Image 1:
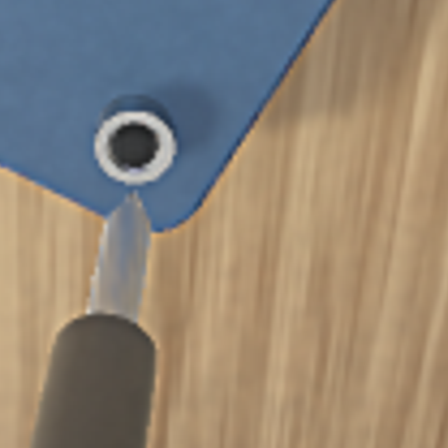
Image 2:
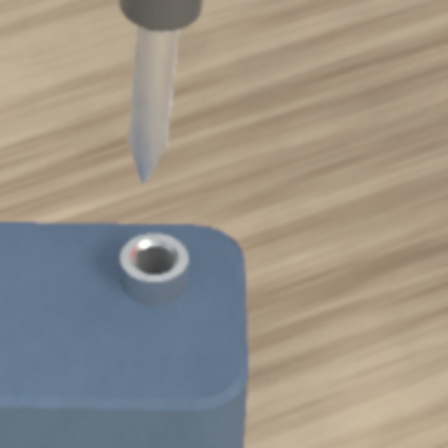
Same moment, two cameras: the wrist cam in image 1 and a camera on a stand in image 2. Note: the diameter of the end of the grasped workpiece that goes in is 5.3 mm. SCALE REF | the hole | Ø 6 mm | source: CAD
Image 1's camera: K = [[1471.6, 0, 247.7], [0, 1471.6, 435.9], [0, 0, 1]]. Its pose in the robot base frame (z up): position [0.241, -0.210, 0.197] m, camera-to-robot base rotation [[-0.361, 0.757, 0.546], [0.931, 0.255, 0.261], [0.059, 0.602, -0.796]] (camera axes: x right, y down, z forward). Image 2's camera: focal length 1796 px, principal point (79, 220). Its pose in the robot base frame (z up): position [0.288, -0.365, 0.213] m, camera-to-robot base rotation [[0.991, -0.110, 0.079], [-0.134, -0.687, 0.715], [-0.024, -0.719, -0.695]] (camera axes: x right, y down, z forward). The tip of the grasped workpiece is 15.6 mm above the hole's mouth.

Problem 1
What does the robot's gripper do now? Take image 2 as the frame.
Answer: Tilt the grasped workpiece's tail end 3.7° left and 3.6° to the far side, pivoting on its leading end. Move the grasped workpiece 1.5 mm right and 0.8 mm to the far side. Then slide it straight in.
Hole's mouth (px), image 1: (134, 147)
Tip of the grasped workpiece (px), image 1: (134, 194)
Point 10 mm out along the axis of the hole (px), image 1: (134, 185)
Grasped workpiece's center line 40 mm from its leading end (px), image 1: (96, 405)
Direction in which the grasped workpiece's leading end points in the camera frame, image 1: [0.03, -0.62, 0.78]
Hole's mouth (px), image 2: (154, 257)
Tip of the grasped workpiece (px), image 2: (143, 181)
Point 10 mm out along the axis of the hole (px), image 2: (154, 207)
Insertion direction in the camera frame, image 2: [0.02, 0.72, 0.70]
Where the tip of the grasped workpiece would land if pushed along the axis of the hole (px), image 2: (143, 261)
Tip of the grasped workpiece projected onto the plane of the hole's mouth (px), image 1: (134, 135)
